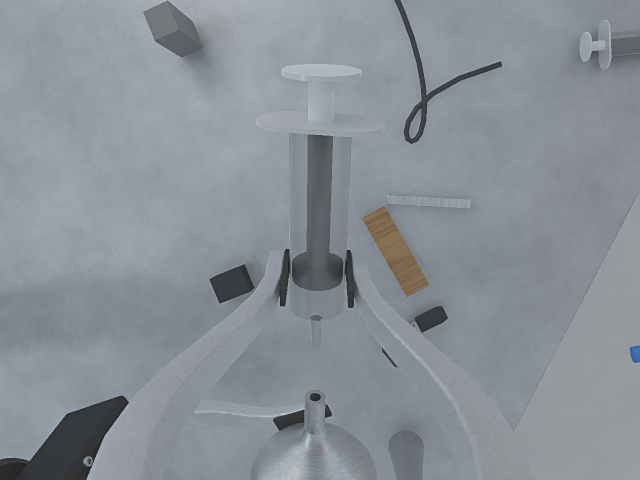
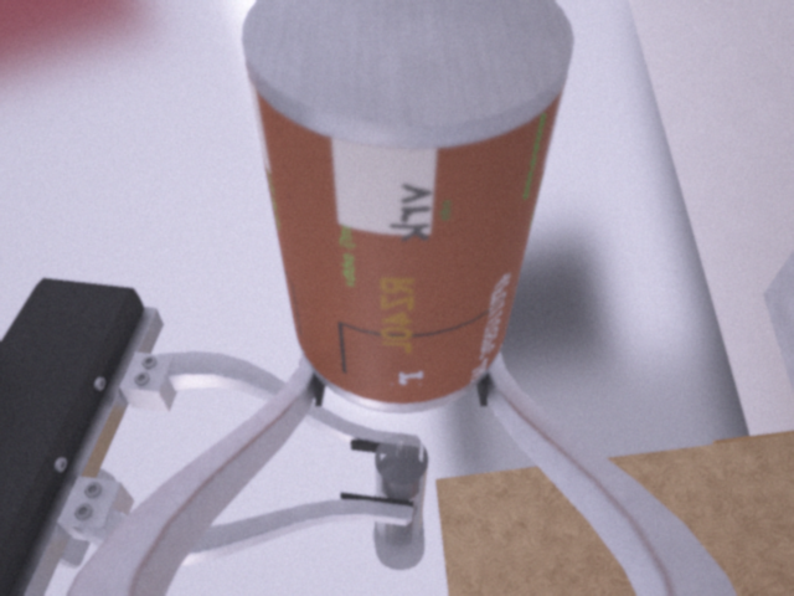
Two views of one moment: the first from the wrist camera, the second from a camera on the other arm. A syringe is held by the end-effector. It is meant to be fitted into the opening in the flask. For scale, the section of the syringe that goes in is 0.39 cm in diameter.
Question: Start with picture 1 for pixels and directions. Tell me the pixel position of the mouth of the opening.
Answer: (315, 397)
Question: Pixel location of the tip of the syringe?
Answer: (316, 344)
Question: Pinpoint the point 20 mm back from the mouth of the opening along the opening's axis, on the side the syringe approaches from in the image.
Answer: (316, 356)
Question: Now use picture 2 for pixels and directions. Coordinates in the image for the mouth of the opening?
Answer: (398, 400)
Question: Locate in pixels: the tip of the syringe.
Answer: (402, 436)
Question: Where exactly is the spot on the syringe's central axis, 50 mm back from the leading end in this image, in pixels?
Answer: (400, 493)
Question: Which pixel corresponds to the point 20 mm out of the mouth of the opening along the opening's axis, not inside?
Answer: (397, 430)
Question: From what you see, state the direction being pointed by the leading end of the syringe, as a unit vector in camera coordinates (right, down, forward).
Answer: [0.02, -0.63, -0.77]
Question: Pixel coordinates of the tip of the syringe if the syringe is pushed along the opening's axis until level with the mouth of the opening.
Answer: (403, 401)
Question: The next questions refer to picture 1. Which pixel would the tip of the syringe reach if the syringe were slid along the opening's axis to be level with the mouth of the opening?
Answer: (314, 393)
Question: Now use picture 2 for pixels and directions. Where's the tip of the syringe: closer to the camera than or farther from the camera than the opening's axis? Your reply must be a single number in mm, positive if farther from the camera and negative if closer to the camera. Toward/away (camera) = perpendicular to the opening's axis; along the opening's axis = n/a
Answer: -0.3
